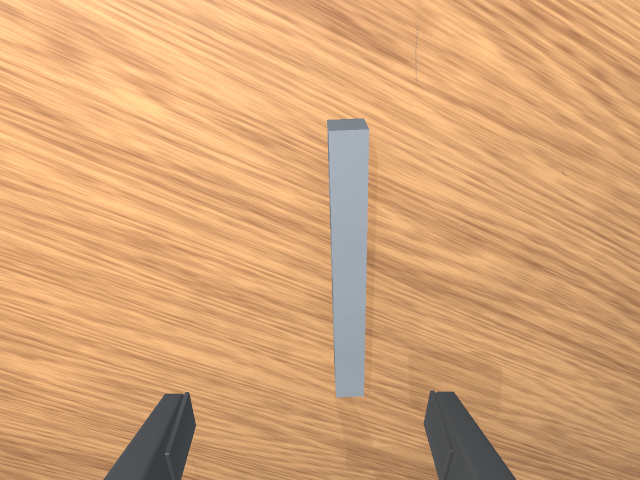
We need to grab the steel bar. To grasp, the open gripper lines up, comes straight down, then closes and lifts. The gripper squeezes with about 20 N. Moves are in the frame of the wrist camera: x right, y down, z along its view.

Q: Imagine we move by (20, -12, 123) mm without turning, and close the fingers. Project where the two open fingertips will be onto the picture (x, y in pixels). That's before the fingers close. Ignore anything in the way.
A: (296, 297) and (405, 297)

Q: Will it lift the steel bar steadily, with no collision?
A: No.

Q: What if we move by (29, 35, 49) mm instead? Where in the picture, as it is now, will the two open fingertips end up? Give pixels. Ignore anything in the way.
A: (308, 447) and (468, 446)

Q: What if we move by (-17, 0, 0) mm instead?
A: (126, 408) and (360, 406)

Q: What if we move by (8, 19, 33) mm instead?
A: (245, 425) and (424, 423)

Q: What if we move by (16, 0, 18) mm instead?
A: (265, 384) and (464, 383)

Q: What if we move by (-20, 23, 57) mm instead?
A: (187, 407) and (340, 406)

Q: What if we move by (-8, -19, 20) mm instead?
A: (187, 321) and (384, 321)

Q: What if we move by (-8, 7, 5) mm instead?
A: (170, 426) and (393, 424)

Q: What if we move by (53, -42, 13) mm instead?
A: (389, 245) and (596, 245)
